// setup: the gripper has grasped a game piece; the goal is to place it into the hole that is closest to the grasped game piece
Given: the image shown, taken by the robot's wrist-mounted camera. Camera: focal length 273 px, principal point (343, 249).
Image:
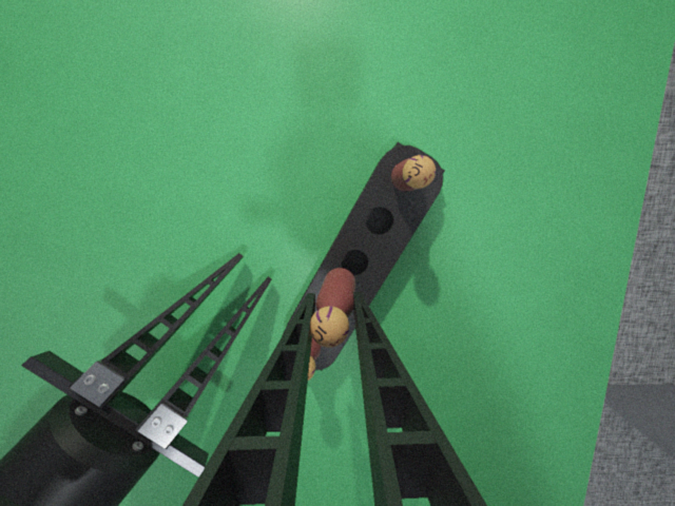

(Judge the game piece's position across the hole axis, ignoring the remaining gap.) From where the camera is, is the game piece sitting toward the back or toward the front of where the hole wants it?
back
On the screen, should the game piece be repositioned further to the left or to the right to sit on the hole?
It should be repositioned further to the right.
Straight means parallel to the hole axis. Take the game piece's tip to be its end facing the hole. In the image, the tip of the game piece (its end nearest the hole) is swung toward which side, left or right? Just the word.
right
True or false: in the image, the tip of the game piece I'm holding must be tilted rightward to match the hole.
False
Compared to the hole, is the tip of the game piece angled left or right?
Right.
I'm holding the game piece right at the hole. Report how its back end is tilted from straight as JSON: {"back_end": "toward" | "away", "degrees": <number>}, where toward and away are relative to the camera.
{"back_end": "away", "degrees": 4}
